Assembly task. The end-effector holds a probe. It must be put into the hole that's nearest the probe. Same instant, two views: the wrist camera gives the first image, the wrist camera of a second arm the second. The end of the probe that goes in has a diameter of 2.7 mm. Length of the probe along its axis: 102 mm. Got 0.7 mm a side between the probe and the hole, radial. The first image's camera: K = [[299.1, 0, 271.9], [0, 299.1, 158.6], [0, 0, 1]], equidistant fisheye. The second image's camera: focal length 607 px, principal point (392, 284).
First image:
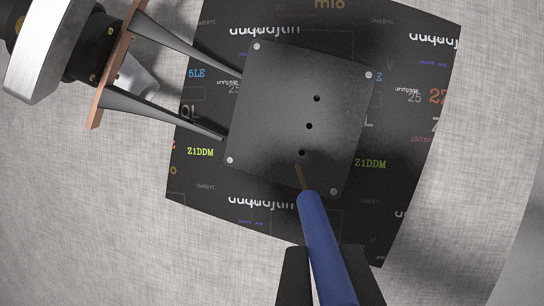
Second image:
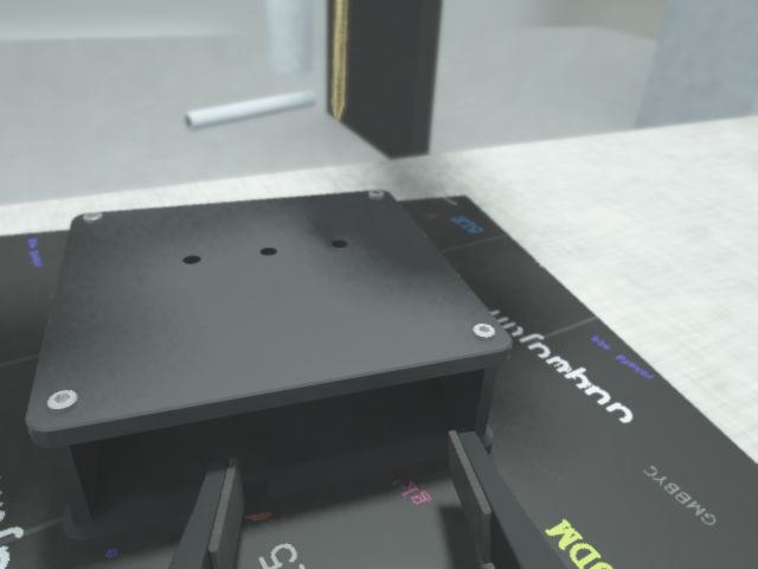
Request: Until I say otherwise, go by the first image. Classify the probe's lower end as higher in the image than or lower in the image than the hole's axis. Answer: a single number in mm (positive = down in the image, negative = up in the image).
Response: -0.6

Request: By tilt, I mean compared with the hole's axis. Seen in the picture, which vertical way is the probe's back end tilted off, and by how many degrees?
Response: Down, 10°

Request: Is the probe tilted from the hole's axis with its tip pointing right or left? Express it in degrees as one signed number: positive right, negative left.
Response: -15
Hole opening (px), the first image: (301, 152)
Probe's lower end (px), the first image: (296, 162)
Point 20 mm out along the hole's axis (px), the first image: (297, 159)
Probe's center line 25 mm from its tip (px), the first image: (303, 183)
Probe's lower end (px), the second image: (337, 123)
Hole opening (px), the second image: (339, 244)
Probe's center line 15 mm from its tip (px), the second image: (339, 53)
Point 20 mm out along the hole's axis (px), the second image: (340, 168)
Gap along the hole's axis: 30.5 mm
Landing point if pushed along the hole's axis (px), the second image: (336, 243)
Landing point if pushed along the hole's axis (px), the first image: (302, 152)
